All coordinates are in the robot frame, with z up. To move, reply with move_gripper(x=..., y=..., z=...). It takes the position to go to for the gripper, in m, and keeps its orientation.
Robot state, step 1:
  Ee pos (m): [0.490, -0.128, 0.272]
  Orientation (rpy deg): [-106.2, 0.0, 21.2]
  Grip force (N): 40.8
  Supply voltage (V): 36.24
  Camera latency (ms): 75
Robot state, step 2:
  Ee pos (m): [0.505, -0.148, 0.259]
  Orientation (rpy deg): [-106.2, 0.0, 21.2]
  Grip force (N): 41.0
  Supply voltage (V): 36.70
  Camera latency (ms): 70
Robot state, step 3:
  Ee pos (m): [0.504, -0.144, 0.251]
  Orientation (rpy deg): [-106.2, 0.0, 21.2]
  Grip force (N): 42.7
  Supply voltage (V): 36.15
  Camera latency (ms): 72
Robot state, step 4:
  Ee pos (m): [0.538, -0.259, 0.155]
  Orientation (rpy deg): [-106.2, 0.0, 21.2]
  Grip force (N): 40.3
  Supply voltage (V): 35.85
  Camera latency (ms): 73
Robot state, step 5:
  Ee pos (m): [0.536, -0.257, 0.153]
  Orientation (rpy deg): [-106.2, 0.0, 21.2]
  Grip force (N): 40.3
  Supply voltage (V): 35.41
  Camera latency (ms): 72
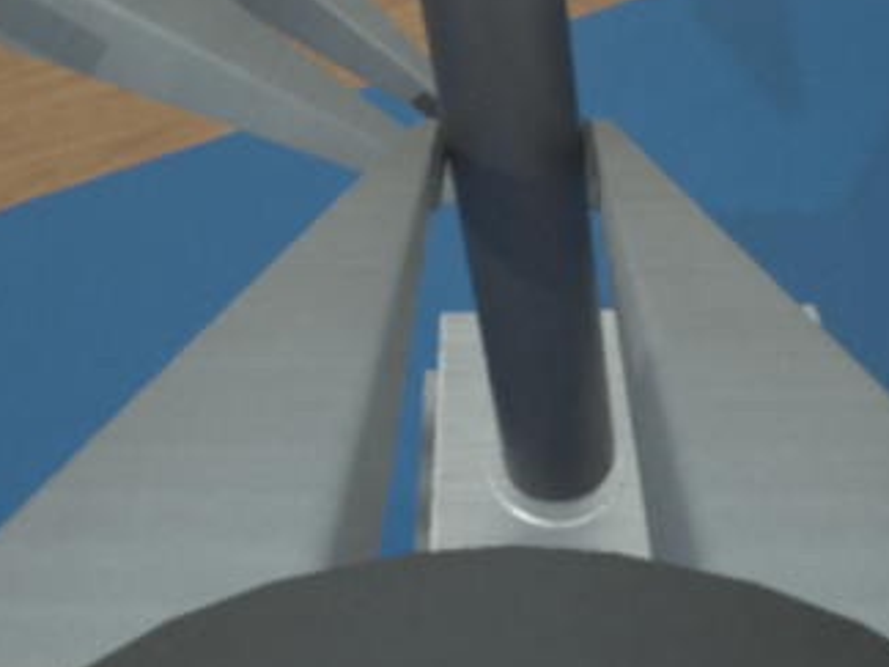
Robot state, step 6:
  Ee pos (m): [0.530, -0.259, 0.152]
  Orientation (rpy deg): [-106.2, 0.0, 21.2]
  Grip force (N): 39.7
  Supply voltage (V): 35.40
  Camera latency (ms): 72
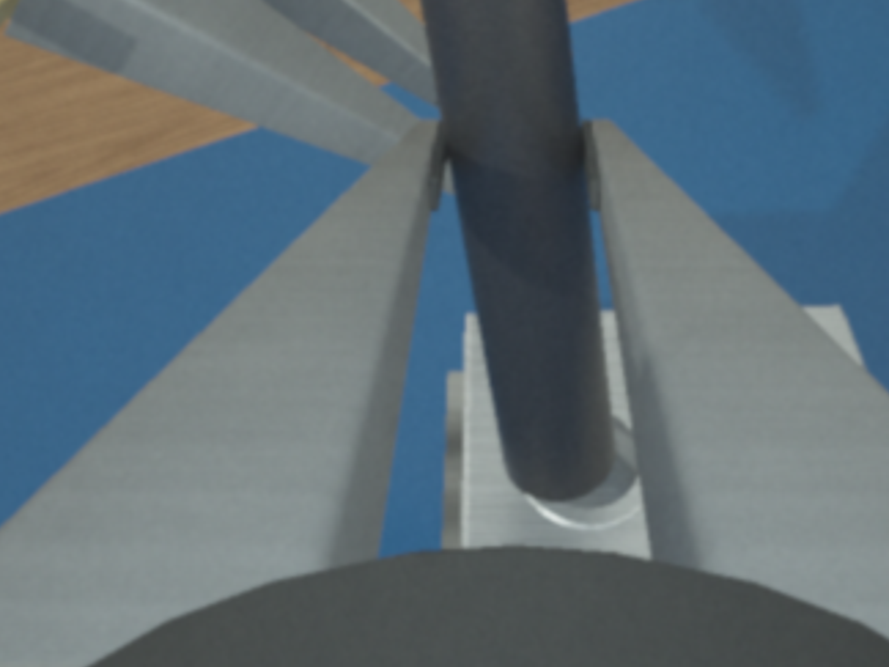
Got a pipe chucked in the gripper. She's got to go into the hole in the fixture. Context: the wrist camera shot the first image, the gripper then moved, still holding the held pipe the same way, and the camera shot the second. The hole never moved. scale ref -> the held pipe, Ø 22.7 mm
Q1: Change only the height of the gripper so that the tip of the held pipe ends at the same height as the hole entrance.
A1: move_gripper(x=0.530, y=-0.259, z=0.140)
